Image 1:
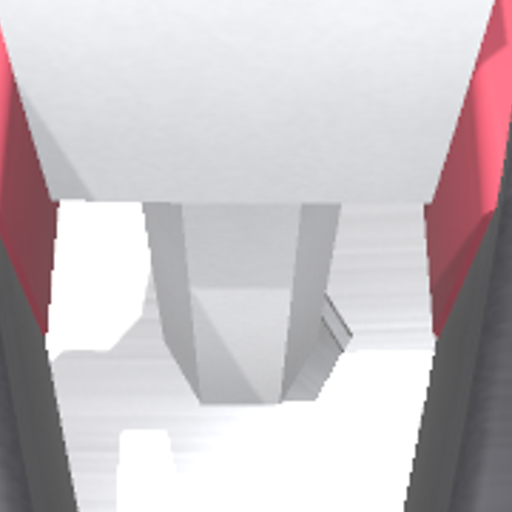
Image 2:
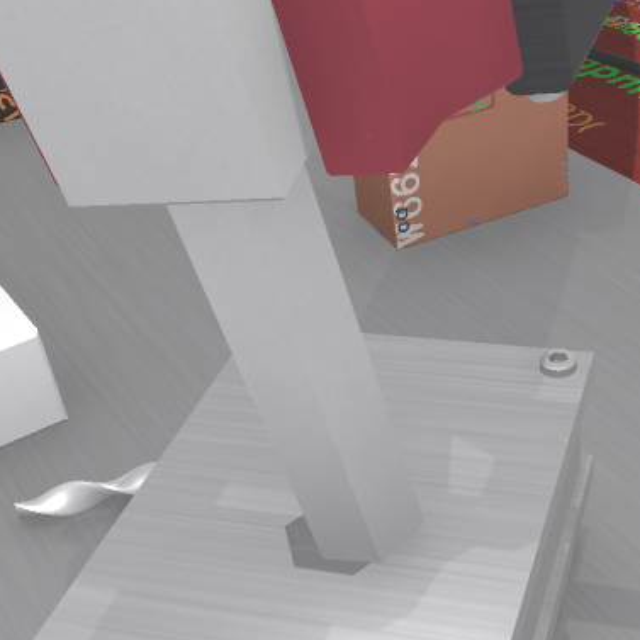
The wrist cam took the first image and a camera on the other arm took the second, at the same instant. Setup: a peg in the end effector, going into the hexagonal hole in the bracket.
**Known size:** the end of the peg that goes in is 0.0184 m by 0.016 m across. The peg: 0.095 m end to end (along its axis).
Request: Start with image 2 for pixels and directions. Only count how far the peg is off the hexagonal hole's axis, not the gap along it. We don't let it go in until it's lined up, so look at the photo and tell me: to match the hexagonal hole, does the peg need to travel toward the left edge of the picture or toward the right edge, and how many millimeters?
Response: Toward the left edge, 4.2 mm
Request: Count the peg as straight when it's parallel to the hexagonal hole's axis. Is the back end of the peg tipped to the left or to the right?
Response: left
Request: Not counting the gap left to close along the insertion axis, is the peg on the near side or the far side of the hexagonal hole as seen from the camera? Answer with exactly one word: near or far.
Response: near
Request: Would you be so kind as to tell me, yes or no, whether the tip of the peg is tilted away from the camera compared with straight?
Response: Yes
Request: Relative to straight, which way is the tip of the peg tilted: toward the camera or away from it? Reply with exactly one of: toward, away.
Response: away
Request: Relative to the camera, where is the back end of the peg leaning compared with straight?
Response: Toward the camera
